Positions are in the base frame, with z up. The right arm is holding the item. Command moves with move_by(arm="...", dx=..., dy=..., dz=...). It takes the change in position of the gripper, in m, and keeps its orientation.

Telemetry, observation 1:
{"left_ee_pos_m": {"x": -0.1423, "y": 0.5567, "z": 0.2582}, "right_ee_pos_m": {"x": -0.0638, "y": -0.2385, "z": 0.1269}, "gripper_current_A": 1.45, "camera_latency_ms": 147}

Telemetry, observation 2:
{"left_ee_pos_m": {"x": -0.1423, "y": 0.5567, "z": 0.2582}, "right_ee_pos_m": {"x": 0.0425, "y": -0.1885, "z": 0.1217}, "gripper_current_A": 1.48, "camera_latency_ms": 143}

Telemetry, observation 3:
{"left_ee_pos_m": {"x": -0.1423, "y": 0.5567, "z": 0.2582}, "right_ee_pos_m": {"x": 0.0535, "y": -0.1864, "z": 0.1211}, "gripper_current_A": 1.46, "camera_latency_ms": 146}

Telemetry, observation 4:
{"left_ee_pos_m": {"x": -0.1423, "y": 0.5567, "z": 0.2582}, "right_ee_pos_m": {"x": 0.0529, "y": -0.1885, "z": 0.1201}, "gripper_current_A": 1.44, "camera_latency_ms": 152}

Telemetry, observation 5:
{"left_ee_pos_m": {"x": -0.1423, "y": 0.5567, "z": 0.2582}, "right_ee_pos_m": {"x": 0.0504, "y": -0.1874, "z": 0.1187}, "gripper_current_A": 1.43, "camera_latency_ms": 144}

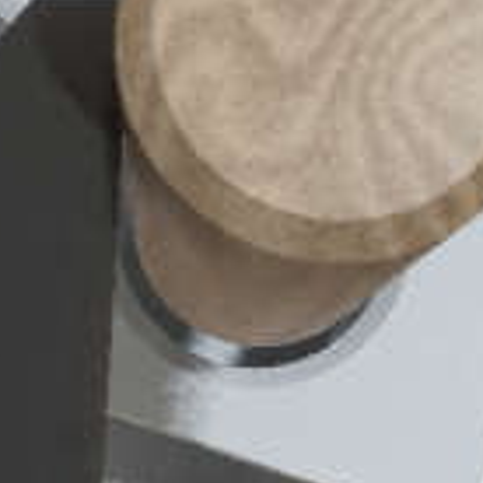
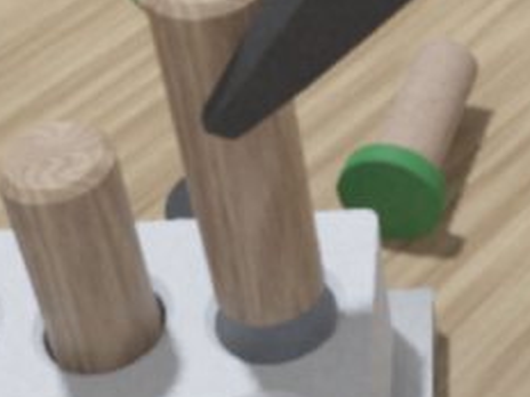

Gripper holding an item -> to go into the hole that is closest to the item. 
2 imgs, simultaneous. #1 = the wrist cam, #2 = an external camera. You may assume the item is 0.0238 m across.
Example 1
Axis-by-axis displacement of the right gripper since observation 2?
{"x": 0.0079, "y": 0.0011, "z": -0.0030}
